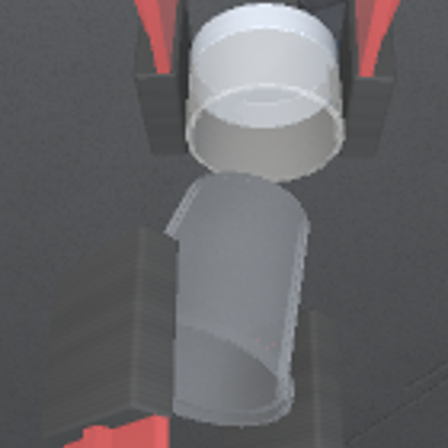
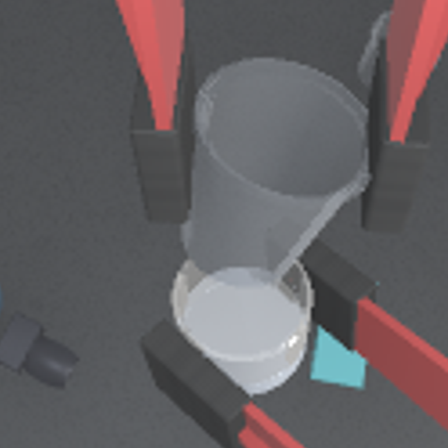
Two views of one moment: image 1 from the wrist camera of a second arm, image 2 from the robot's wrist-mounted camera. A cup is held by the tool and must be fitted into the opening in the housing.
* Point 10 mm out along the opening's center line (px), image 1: (265, 177)
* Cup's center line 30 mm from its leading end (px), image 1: (204, 341)
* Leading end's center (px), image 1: (246, 216)

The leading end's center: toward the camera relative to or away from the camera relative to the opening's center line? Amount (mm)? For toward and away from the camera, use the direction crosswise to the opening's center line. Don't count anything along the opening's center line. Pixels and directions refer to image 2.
Away, 6.1 mm

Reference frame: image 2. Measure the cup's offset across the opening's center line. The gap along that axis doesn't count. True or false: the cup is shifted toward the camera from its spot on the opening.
False
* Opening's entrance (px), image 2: (242, 295)
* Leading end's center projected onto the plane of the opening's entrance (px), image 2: (240, 272)
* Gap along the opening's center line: 16.2 mm
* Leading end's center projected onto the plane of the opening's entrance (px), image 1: (246, 152)

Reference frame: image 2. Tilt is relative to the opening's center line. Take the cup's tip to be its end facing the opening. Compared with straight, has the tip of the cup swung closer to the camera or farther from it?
closer

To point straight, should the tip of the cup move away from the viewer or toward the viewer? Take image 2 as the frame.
away
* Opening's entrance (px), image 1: (265, 138)
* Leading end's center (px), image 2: (239, 238)

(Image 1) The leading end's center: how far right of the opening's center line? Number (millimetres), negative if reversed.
-4.0

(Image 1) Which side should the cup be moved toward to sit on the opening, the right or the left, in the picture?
right

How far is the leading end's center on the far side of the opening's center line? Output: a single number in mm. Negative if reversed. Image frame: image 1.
+4.6
